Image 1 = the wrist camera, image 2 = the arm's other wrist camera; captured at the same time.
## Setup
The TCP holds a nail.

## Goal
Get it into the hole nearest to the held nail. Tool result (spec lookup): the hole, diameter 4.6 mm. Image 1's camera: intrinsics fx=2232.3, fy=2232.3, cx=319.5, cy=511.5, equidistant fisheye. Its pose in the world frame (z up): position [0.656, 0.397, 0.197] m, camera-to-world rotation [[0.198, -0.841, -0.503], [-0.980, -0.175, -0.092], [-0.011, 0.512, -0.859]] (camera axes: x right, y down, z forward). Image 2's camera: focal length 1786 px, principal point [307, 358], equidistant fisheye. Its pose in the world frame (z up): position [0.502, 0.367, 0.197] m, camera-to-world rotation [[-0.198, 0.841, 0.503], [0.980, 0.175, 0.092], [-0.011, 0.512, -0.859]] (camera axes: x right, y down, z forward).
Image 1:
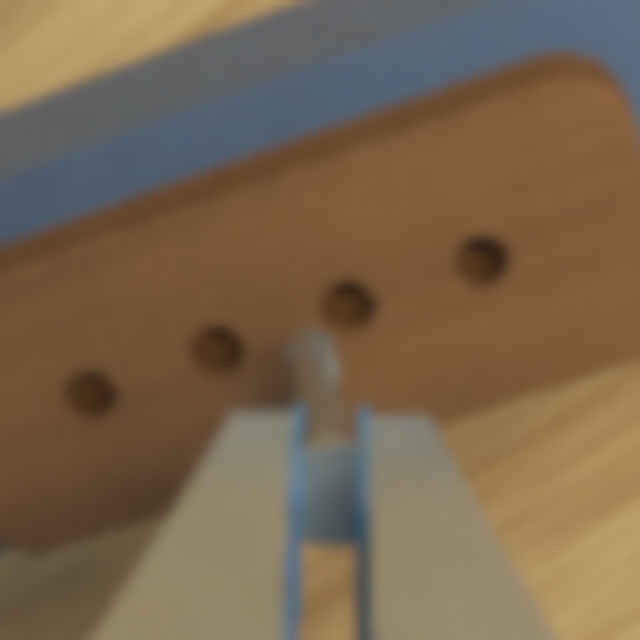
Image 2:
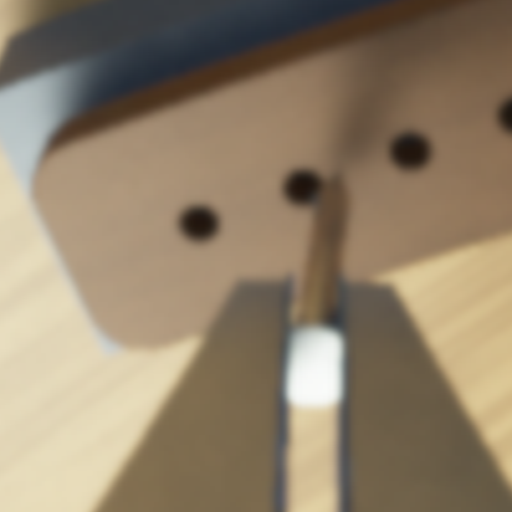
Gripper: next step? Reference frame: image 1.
Swing the nail's rear end 4° to the left and 6° further from the camera, pivoting on its leading end. Move the nail 3.4 mm to the right and 1.9 mm nearer to the camera. Then push it straight in.
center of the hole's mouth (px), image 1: [348, 306]
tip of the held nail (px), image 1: [306, 326]
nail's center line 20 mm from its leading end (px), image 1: [321, 421]
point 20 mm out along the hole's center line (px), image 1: [348, 422]
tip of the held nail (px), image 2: [337, 172]
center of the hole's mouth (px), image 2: [303, 187]
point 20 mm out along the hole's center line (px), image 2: [301, 280]
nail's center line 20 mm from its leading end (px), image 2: [322, 281]
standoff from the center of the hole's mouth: 0.2 mm
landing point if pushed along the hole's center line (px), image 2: [337, 171]
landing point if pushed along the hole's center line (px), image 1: [306, 325]
